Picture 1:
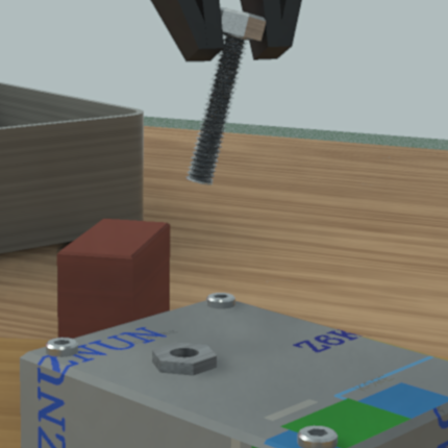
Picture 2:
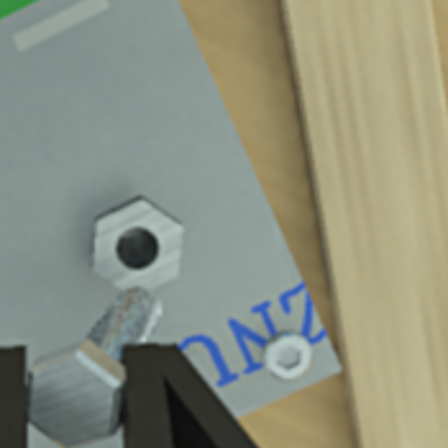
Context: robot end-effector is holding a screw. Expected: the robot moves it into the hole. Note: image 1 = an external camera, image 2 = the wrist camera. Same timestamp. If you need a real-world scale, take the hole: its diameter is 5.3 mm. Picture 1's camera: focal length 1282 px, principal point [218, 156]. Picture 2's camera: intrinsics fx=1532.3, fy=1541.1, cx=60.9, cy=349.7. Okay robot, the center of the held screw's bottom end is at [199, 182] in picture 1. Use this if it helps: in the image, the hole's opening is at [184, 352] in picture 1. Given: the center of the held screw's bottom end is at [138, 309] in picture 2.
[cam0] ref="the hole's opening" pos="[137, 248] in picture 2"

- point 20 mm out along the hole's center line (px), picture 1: [185, 244]
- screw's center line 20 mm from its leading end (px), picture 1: [227, 71]
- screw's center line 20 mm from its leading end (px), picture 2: [97, 366]
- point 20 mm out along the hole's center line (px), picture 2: [150, 290]
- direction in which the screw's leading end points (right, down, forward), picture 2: [0.23, -0.28, 0.93]
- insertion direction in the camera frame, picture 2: [-0.02, -0.29, 0.96]
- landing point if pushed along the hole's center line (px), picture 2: [119, 241]
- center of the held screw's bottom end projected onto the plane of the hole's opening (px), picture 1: [197, 353]
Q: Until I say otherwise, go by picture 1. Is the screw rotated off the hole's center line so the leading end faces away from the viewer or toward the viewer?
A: toward
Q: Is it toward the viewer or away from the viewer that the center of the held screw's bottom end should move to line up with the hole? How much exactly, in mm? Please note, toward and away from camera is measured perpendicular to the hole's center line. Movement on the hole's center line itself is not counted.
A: 0 mm
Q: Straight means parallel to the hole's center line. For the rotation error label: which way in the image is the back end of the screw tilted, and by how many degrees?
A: Right, 14°
